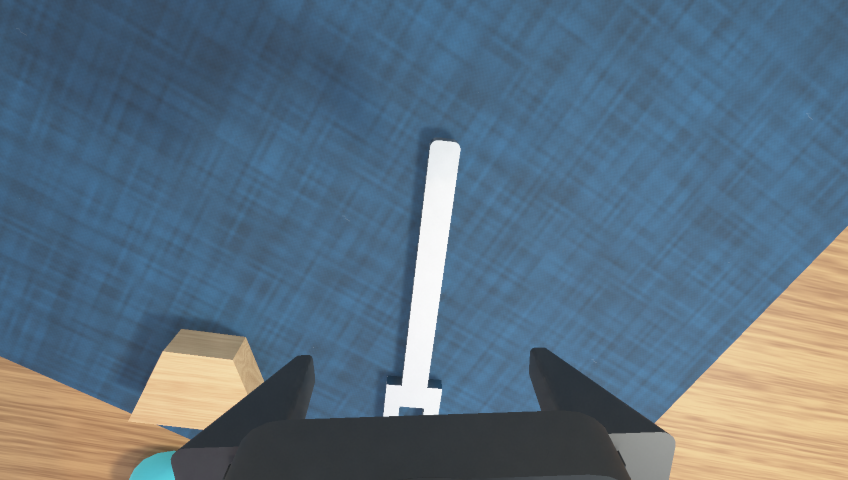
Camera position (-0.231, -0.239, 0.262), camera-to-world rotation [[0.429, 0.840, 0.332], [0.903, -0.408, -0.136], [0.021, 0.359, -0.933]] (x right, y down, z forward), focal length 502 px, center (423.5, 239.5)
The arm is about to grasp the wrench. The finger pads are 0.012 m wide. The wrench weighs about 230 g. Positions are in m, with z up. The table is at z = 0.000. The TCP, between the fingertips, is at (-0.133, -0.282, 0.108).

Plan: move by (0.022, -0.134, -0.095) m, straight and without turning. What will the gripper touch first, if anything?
The trapezoidal wooden block

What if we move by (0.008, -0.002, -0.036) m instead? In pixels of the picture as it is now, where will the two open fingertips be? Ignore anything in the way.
(334, 334) and (513, 328)

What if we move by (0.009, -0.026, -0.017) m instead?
(277, 383) and (468, 377)

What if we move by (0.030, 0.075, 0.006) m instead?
(540, 362) and (761, 355)

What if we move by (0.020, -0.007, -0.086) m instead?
(351, 306) and (496, 301)
